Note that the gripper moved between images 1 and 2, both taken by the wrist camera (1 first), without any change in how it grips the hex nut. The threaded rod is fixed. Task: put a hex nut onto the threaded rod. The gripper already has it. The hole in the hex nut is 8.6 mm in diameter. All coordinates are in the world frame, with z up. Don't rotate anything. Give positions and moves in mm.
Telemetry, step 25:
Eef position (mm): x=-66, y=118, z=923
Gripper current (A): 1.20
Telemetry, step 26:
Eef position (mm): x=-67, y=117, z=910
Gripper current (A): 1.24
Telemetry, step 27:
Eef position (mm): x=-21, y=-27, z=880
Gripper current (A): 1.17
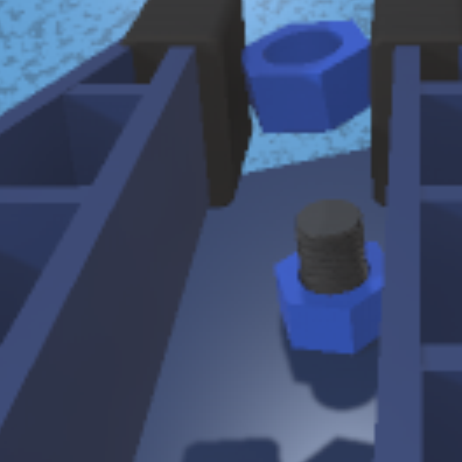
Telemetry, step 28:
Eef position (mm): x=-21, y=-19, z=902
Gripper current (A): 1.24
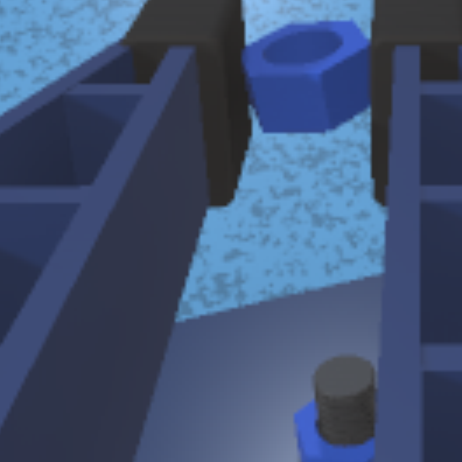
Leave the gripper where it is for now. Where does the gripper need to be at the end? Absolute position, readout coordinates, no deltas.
x=-21, y=-19, z=902
